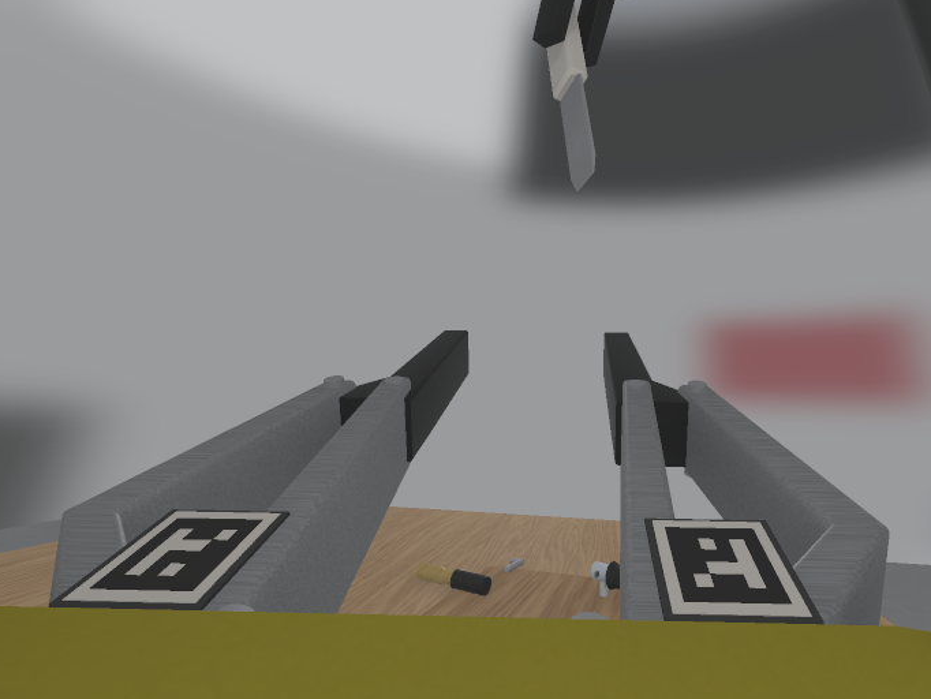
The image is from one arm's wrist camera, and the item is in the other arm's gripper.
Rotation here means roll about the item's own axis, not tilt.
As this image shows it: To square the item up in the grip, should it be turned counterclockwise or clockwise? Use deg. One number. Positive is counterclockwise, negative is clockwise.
-16.3
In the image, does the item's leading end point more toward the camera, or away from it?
toward
